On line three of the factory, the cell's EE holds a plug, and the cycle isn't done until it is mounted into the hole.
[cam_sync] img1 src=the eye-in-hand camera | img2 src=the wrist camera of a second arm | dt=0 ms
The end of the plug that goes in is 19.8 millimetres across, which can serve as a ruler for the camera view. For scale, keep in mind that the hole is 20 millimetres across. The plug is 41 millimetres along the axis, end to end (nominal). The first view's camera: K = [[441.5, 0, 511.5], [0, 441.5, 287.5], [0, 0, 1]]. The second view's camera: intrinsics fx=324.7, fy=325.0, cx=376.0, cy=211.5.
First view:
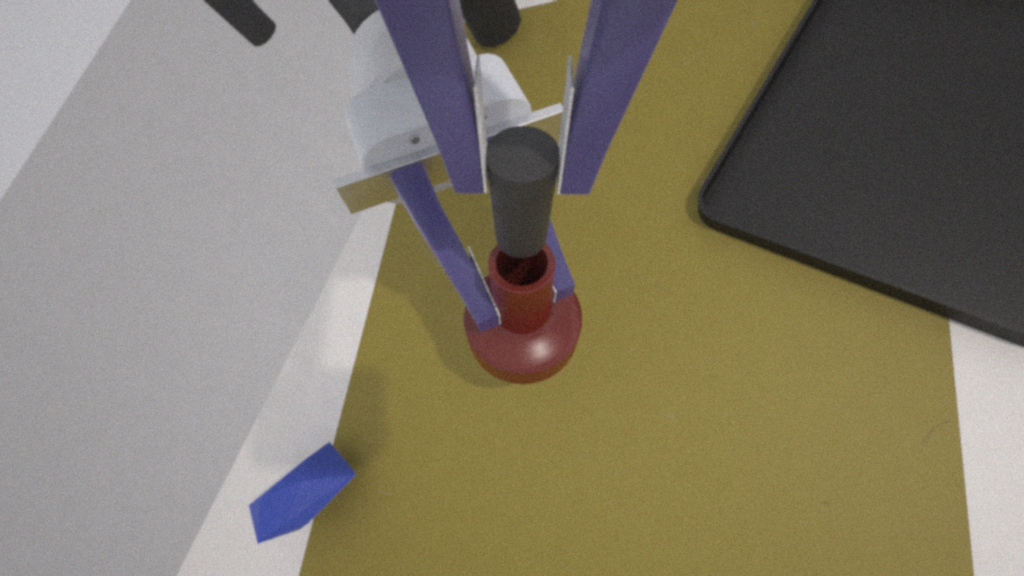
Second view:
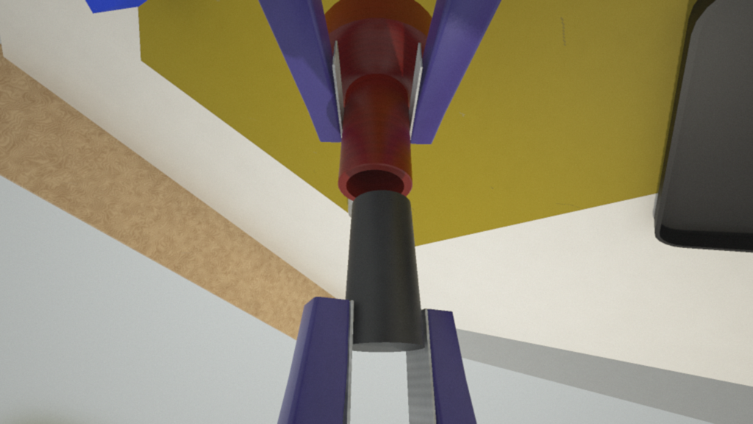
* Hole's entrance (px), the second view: (375, 187)
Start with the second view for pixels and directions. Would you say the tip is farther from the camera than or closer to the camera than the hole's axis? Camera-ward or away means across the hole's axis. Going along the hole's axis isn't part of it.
Closer
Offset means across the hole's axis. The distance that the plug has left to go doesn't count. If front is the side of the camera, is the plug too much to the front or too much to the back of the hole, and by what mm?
Too much to the front, 4.7 mm.
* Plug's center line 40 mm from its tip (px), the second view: (383, 341)
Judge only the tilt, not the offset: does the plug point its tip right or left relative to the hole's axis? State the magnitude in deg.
Left, 1°
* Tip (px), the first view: (521, 235)
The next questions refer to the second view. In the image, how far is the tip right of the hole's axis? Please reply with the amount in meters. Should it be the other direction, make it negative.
0.0021
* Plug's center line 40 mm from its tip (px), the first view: (522, 156)
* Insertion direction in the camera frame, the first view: [0.03, 0.45, 0.89]
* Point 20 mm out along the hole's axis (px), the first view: (521, 232)
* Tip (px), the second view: (381, 206)
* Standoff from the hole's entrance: 0.0103 m
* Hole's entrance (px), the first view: (521, 262)
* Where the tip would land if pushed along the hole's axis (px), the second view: (381, 179)
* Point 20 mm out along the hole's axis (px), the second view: (374, 240)
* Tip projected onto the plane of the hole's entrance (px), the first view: (521, 250)
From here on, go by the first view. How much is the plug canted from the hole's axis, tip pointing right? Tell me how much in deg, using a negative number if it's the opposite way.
-1
